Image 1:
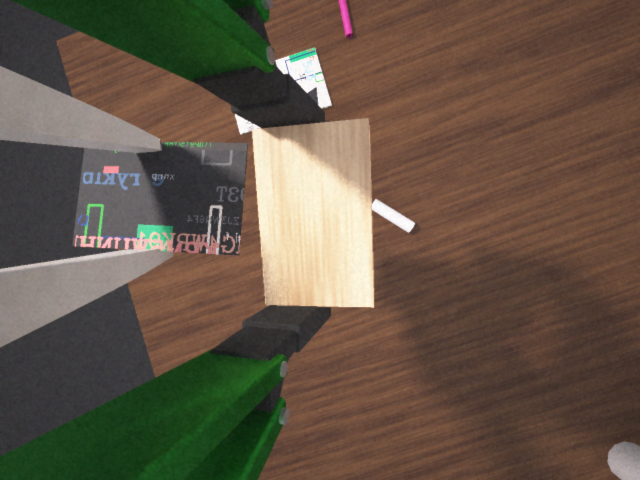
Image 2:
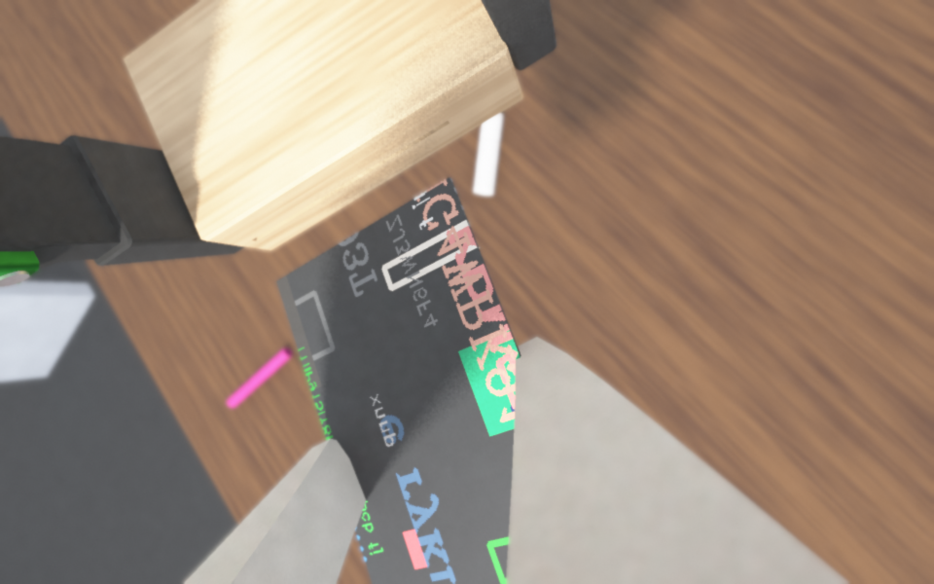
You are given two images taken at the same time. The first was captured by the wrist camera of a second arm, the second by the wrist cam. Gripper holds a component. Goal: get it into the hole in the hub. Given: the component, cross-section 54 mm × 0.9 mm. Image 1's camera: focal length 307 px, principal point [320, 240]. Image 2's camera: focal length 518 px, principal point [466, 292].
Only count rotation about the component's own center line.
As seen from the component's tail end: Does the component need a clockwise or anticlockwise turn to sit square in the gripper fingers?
Clockwise
